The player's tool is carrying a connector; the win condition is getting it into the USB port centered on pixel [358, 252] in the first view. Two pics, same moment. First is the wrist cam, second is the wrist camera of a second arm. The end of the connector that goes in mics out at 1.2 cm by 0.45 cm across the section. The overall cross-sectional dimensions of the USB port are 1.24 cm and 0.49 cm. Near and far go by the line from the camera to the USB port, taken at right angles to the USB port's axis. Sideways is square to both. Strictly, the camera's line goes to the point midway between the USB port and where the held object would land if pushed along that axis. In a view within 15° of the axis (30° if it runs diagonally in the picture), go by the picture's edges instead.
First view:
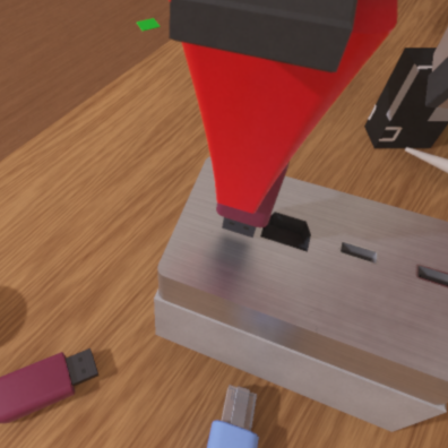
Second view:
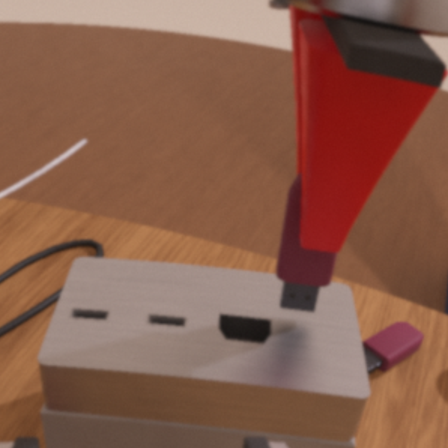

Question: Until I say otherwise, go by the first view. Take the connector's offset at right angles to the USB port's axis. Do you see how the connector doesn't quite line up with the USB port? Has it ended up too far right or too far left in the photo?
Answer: It's ended up too far left.
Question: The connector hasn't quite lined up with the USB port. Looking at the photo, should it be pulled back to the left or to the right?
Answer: It should be pulled back to the right.
